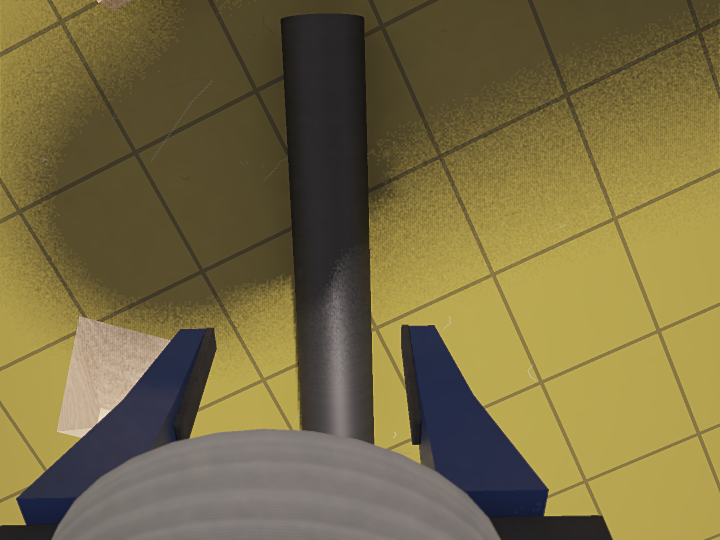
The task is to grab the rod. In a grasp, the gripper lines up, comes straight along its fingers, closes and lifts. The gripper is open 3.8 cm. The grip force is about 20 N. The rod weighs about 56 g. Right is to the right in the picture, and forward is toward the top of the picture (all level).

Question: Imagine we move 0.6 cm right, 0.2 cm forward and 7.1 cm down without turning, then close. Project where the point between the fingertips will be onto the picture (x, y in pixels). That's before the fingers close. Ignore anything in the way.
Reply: [342, 252]

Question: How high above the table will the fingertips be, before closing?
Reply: 1.3 cm

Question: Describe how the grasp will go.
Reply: It's held firmly, and lifts cleanly.

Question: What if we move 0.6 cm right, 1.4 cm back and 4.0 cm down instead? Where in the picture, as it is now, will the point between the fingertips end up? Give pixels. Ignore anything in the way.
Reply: [341, 334]

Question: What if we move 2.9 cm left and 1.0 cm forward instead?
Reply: [163, 288]

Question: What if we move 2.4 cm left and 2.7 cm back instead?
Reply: [197, 455]
